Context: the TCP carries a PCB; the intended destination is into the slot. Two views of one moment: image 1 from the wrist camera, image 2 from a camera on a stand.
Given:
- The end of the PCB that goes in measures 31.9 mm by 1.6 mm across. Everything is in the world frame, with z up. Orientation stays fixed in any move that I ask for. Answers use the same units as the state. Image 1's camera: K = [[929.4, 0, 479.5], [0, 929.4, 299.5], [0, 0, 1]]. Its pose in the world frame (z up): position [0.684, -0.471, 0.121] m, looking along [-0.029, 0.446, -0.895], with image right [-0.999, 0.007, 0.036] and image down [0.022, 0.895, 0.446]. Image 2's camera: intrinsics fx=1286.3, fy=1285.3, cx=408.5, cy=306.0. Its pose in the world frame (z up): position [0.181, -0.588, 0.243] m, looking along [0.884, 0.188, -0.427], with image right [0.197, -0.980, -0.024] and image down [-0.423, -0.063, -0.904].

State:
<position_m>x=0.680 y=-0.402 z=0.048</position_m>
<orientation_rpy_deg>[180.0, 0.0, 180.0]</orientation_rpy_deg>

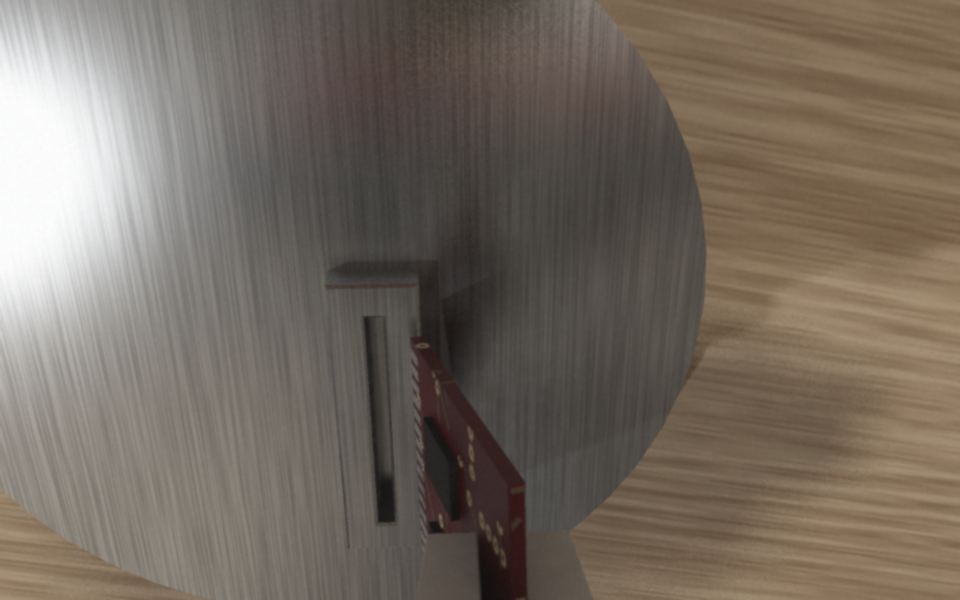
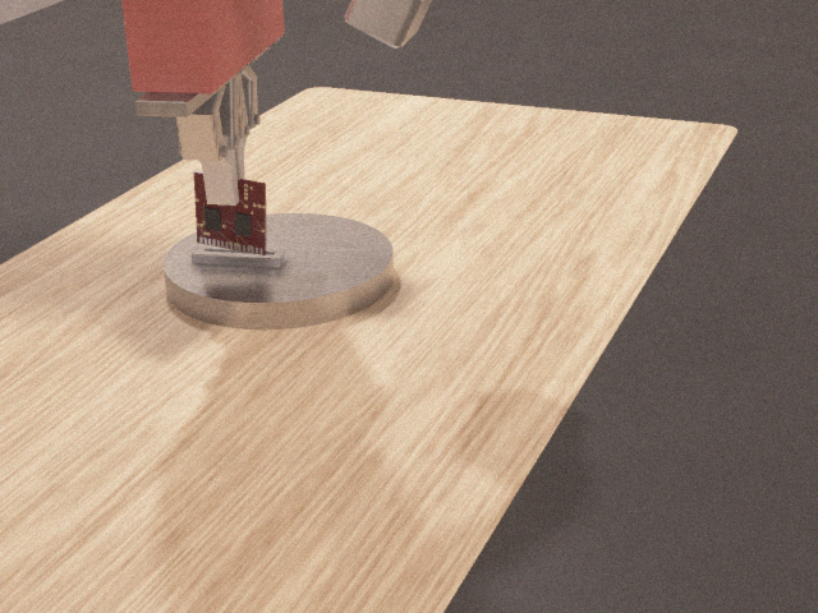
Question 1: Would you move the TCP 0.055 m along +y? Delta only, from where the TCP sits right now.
x=0.000 y=0.055 z=0.000
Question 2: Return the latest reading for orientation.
[180.0, 0.0, 180.0]
